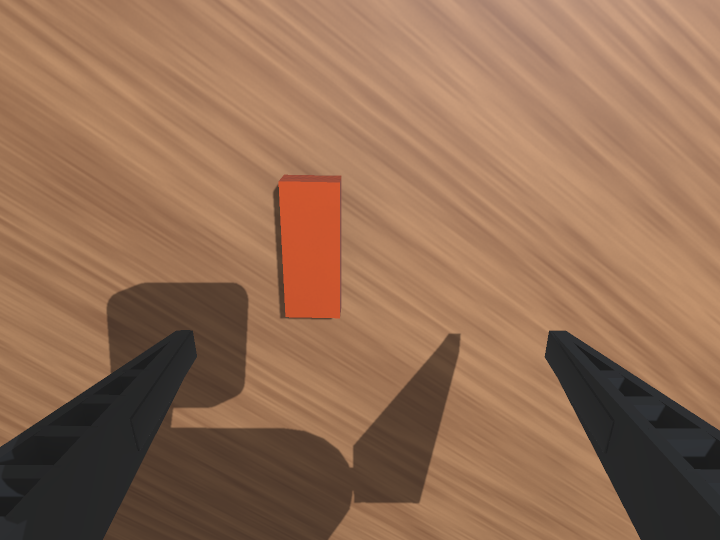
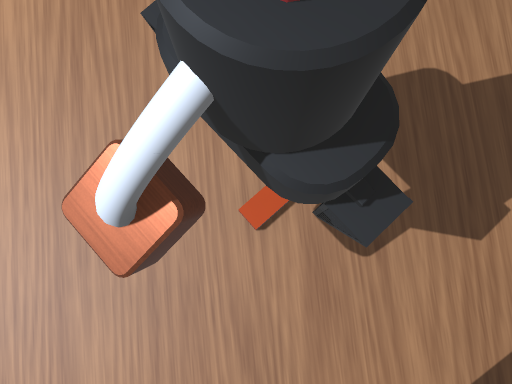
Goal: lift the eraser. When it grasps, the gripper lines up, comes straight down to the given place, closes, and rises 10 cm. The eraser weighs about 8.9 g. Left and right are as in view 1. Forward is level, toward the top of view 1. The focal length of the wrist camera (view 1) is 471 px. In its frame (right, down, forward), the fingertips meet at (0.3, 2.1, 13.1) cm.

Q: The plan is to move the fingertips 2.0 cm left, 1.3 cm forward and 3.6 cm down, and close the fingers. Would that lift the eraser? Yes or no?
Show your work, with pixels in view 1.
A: Open fingertips: (167, 255) and (455, 254)
Their height above the table: 1.5 cm
Way in: clear.
Between the pads: nothing. They close 0.4 cm short of it.
Answer: No
